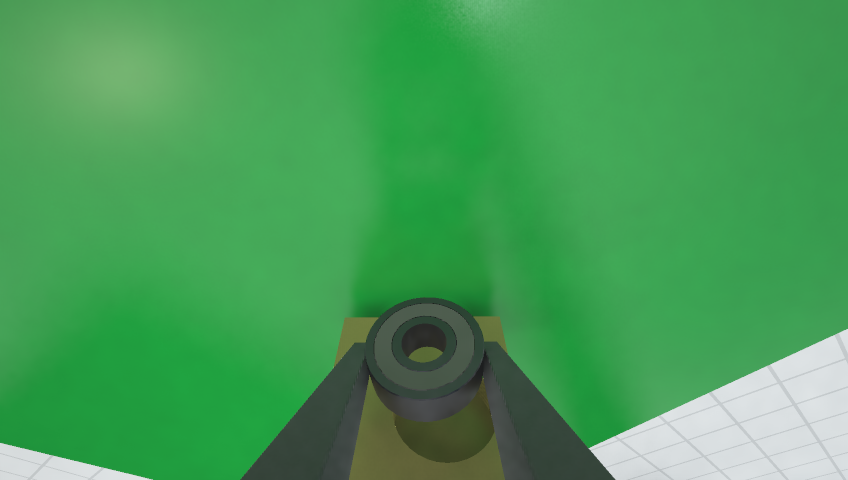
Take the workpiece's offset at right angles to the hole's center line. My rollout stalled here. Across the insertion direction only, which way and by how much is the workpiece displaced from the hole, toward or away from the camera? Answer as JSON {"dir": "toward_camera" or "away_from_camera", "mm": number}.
{"dir": "away_from_camera", "mm": 2}
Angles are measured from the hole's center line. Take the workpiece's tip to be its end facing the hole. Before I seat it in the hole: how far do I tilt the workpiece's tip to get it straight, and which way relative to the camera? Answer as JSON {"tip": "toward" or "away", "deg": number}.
{"tip": "toward", "deg": 4}
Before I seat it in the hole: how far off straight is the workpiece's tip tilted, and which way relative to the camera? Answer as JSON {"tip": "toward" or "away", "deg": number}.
{"tip": "away", "deg": 4}
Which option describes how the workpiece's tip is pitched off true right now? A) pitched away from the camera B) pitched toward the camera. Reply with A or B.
A
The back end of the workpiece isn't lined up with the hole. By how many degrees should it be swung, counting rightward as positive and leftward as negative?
+4°
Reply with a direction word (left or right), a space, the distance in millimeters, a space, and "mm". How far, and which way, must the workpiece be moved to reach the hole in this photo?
right 6 mm
